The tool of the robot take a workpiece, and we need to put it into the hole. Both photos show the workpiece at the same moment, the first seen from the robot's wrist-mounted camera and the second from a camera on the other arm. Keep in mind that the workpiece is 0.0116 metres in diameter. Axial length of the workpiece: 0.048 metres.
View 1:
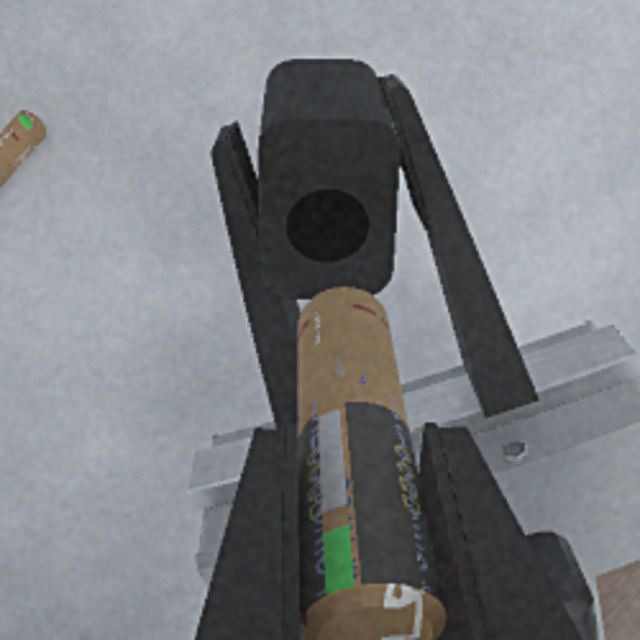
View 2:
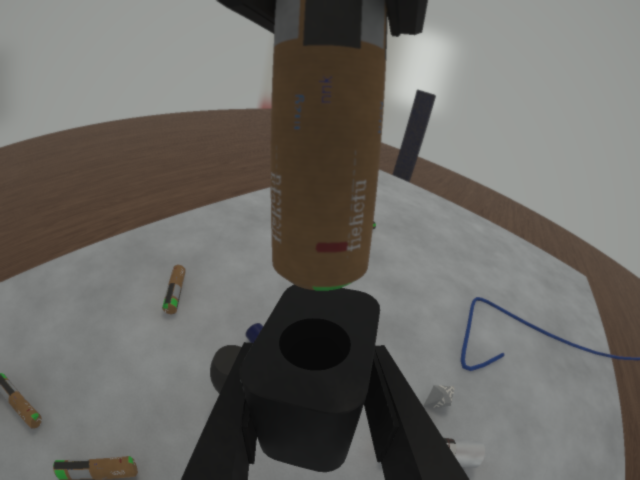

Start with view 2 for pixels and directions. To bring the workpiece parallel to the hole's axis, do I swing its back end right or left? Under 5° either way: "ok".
ok

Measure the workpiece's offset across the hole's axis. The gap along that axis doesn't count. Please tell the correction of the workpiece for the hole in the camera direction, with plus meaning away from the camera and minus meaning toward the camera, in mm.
+4 mm

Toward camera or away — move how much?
4 mm away from the camera.

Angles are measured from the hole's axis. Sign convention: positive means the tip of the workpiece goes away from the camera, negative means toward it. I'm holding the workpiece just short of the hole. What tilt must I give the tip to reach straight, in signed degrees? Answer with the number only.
4.2
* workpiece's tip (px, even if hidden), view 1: (343, 321)
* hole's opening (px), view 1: (327, 226)
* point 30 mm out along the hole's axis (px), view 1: (339, 353)
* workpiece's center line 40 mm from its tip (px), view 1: (366, 560)
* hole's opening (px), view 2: (315, 342)
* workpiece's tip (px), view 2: (319, 270)
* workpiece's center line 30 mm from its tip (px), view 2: (331, 11)
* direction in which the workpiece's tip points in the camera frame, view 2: [-0.04, 0.92, 0.40]
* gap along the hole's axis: 18 mm
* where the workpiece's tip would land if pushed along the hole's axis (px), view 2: (315, 362)
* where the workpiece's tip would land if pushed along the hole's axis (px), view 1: (335, 251)
